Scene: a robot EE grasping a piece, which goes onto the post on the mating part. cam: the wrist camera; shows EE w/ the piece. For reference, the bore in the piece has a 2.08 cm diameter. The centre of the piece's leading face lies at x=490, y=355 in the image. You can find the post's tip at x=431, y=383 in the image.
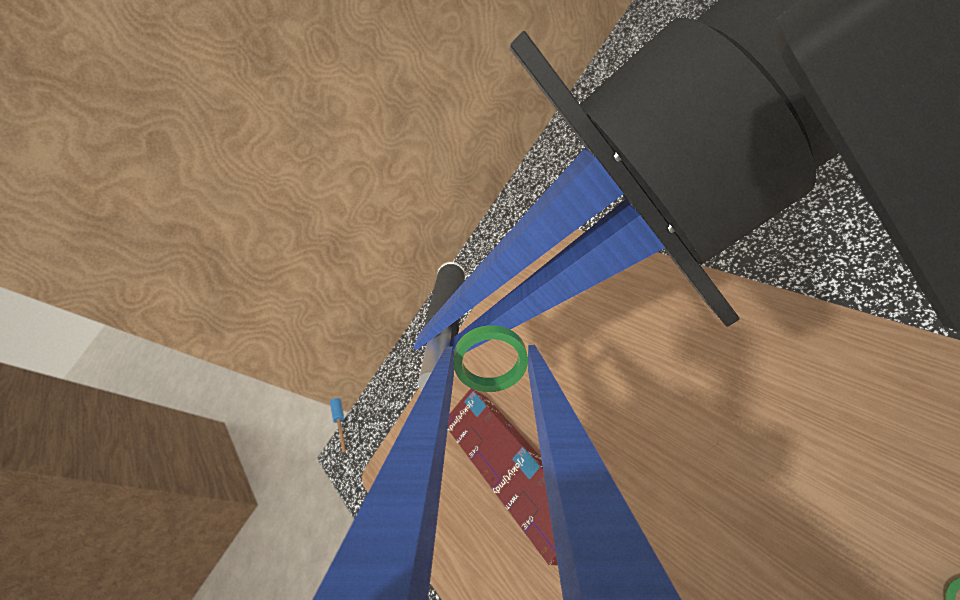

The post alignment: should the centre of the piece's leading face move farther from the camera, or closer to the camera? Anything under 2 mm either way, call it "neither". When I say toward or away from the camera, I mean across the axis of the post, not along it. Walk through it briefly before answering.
Leading end at x=490, y=355, post at x=431, y=383
Gap along the axis ≈ 4.6 mm
Pushed straight on, it lands at x=489, y=349
Its miss has a component of 39.3 px closer to the camera
Scale that way ≈ 2.18 px/mm
Offset = 39.3 / 2.18 = 18.0 mm
So: farther
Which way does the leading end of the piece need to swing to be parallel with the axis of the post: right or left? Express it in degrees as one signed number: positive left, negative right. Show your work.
Leading end at x=490, y=355
10 mm back along its center line: x=492, y=372
If it were straight, that would be at x=490, y=371
The difference has a component of 2.0 px right
At about 2.87 px/mm, that's 2.0 / 2.87 = 0.7 mm
Its tail end leans asin(0.7 / 10) = 4° that way, so its leading end points left
So: -4
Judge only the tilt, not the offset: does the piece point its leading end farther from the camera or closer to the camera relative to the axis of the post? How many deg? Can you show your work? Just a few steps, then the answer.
Leading end at x=490, y=355
10 mm back along its center line: x=492, y=372
If it were straight, that would be at x=490, y=371
The difference has a component of 1.5 px farther from the camera
At about 2.41 px/mm, that's 1.5 / 2.41 = 0.6 mm
Its tail end leans asin(0.6 / 10) = 3° that way, so its leading end points closer to the camera
So: closer, 3°
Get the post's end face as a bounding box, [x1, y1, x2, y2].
[417, 372, 444, 393]
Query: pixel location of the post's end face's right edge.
x=444, y=384
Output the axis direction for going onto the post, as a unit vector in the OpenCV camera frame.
[0.01, -0.43, 0.90]
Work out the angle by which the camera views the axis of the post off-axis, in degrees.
37°
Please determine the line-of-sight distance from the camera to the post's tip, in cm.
17.7 cm
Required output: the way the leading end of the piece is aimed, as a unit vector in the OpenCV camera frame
[-0.05, -0.49, 0.87]
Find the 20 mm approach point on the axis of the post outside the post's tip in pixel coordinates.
x=424, y=417
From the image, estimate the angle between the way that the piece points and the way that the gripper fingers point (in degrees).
8°
